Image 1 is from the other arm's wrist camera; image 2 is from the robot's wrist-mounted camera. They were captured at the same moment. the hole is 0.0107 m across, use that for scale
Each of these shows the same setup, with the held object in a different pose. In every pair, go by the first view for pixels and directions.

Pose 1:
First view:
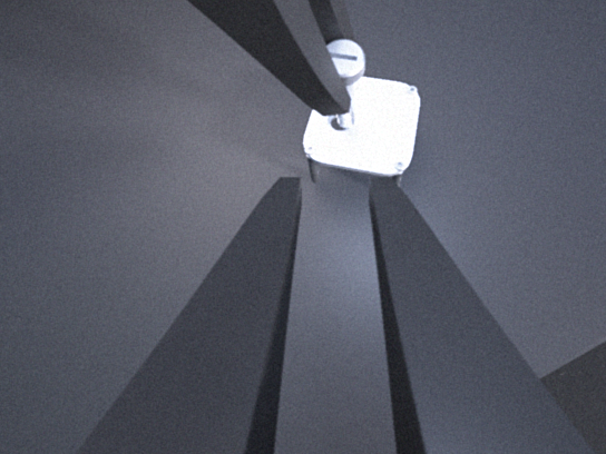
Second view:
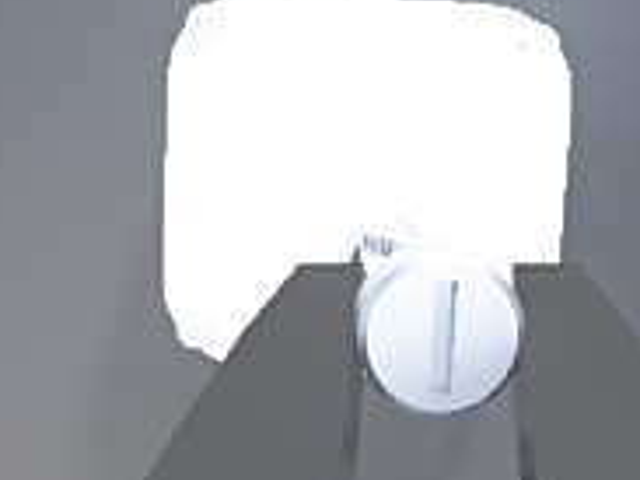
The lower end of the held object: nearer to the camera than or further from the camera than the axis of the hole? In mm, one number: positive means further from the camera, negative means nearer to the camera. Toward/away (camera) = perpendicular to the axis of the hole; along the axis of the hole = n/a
-2.2
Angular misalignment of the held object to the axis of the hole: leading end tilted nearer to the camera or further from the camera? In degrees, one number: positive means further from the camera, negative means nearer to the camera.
8
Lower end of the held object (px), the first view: x=346, y=120
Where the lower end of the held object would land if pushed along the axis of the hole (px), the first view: x=346, y=124

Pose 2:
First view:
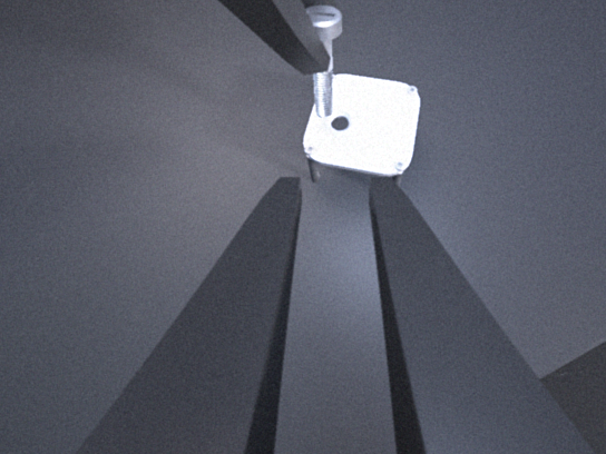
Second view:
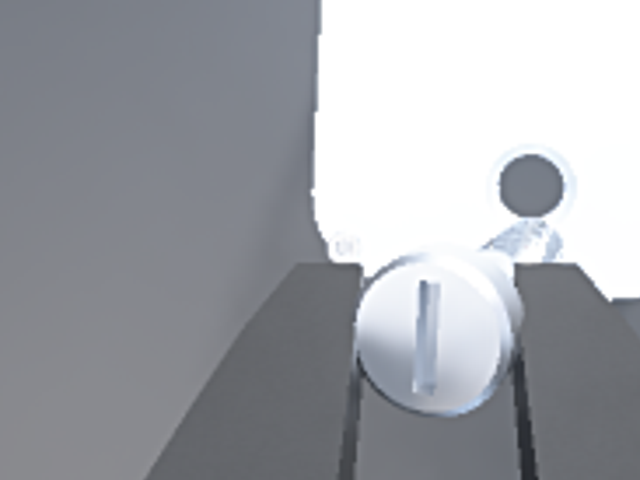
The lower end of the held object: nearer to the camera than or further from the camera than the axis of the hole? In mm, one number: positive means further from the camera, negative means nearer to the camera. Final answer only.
1.5
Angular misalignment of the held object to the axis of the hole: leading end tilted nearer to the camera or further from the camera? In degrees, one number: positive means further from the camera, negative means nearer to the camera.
-13
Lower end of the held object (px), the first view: x=324, y=113
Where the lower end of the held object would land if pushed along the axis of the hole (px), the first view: x=325, y=119

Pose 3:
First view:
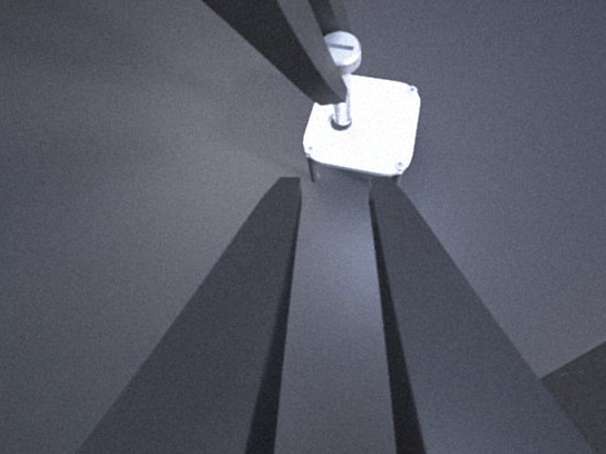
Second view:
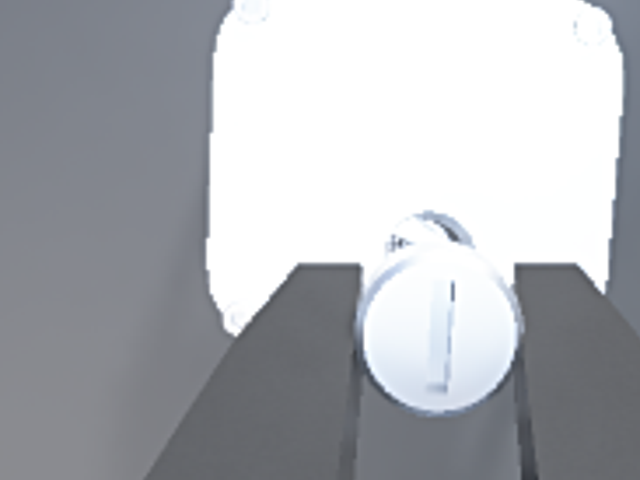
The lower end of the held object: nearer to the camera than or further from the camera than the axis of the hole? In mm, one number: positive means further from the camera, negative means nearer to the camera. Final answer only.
1.6
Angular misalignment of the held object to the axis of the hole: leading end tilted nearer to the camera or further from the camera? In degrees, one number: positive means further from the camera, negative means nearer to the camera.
3
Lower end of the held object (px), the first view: x=342, y=118
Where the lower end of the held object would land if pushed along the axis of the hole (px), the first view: x=342, y=118
